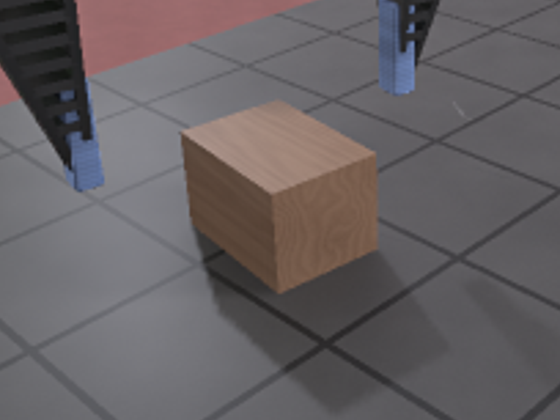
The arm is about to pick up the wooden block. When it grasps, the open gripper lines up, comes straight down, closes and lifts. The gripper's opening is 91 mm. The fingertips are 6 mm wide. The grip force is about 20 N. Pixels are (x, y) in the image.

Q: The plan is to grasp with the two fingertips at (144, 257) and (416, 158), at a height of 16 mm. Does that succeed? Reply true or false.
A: true
